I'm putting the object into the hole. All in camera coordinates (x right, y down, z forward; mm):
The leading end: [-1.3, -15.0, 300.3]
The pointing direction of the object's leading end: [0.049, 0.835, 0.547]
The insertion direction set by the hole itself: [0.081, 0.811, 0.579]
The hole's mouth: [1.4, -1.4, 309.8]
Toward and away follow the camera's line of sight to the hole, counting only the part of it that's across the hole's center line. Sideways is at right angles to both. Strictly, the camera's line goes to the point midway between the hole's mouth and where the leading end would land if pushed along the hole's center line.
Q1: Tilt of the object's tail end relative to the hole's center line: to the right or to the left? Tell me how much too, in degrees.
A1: 2° right
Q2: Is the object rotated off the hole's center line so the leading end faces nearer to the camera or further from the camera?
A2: Nearer
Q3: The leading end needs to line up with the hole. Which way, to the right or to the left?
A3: Right
